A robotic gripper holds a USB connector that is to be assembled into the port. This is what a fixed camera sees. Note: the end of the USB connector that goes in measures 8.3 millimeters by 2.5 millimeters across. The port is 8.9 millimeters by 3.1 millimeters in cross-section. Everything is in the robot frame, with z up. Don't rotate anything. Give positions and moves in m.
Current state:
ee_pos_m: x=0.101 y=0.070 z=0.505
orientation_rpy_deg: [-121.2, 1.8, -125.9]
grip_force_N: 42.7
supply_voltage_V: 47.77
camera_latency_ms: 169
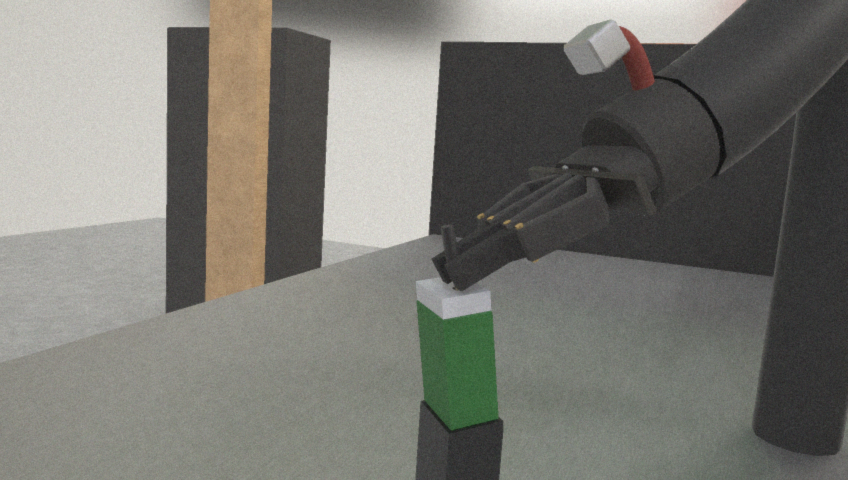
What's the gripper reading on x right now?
0.101

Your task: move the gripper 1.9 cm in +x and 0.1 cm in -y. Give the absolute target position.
x=0.120 y=0.069 z=0.505
